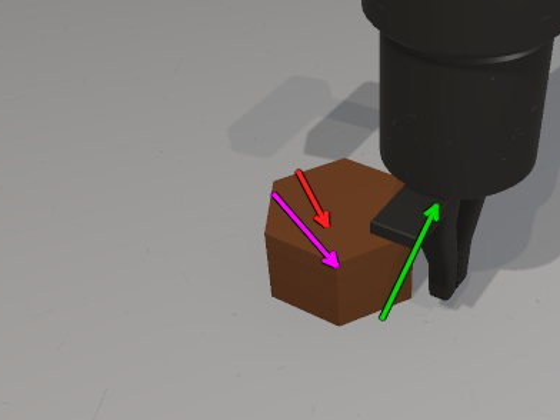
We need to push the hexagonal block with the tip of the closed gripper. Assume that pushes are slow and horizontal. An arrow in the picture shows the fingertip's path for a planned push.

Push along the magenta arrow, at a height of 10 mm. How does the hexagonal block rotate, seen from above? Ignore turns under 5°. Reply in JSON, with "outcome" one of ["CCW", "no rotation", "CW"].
{"outcome": "CCW"}
